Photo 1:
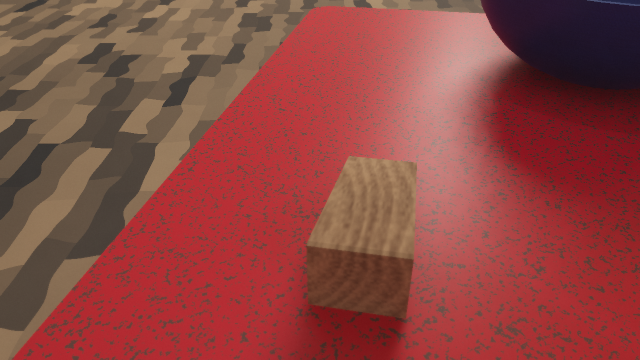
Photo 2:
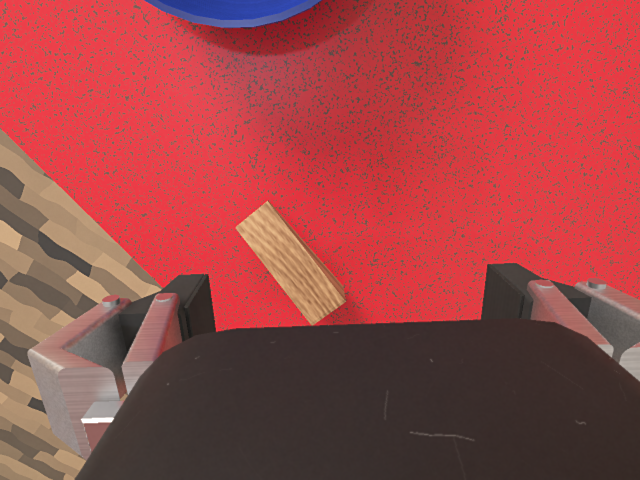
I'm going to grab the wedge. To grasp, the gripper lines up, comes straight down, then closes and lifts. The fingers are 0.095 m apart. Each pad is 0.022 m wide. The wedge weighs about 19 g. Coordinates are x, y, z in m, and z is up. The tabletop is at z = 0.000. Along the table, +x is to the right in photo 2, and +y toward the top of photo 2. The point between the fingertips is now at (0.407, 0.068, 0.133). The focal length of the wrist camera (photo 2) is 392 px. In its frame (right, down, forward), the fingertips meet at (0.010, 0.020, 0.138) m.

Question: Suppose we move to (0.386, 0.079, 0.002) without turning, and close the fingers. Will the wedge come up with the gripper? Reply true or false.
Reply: false

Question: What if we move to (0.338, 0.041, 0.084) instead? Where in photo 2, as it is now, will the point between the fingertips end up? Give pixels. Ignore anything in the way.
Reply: (197, 301)

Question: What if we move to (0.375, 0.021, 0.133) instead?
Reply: (263, 405)

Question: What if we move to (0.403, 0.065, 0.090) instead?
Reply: (332, 258)

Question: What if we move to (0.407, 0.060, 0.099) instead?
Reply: (341, 277)
